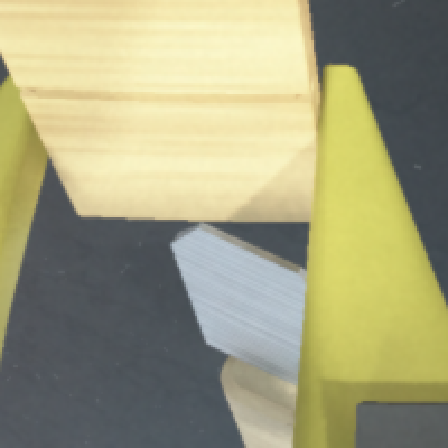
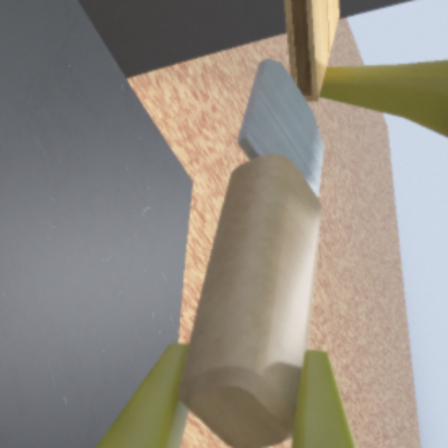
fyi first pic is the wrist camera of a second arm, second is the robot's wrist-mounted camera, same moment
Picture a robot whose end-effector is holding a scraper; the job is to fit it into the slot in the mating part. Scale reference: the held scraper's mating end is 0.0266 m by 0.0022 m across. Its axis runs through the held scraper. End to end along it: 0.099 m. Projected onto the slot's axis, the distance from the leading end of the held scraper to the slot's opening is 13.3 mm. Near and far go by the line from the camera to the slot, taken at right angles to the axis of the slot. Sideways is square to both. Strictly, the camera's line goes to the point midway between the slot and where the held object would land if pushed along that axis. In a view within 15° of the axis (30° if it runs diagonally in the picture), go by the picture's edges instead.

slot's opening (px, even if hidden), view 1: (203, 196)
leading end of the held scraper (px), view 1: (248, 247)
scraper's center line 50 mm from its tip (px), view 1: (286, 392)
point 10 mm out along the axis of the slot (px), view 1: (215, 233)
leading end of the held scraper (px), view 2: (295, 88)
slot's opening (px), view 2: (301, 48)
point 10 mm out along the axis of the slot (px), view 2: (295, 67)
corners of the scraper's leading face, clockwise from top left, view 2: (277, 64), (281, 62), (313, 111), (309, 113)
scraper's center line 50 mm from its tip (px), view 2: (271, 216)
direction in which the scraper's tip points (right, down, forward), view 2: [-0.04, -0.57, 0.82]
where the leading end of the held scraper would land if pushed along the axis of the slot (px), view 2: (303, 62)
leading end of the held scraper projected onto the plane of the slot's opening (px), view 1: (235, 199)

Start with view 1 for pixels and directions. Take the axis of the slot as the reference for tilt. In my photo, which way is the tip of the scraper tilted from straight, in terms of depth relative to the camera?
Away from the camera

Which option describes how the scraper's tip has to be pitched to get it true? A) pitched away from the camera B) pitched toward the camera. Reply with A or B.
B

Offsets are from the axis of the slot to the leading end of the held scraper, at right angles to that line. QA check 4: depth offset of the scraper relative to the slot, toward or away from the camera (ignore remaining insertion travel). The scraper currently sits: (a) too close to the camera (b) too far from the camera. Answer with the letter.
a

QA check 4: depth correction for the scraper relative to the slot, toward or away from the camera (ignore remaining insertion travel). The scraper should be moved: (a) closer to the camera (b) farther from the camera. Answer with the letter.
b

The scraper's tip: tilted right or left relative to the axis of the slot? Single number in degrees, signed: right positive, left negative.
1

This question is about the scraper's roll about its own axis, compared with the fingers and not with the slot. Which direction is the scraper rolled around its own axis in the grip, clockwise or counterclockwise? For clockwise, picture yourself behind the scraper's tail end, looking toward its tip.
counterclockwise

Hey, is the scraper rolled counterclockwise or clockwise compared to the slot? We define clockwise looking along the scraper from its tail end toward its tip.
counterclockwise

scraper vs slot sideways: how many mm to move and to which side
3.6 mm, left

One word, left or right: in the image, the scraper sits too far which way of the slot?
right

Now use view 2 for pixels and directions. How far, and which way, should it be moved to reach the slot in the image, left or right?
1.6 mm left

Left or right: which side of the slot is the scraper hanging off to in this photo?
right
